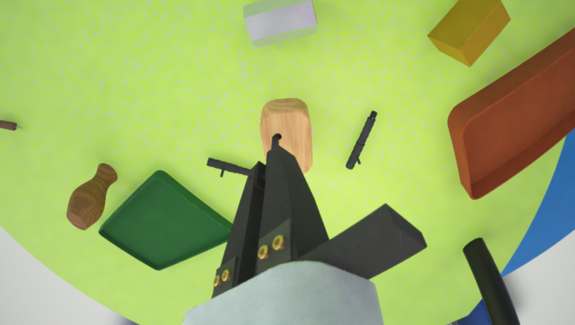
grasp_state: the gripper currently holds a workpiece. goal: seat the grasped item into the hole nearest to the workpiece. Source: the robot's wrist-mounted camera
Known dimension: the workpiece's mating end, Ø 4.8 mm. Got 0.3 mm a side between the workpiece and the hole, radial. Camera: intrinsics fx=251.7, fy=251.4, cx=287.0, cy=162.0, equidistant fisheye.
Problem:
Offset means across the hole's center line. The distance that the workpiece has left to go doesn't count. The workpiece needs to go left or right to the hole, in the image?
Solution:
Right
